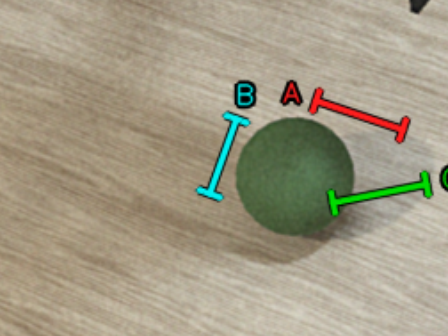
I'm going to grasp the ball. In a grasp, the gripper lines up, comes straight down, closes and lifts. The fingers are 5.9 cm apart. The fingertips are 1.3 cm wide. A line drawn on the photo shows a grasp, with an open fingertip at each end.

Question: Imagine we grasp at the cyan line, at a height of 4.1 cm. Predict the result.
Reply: The fingers miss it, and close on air.
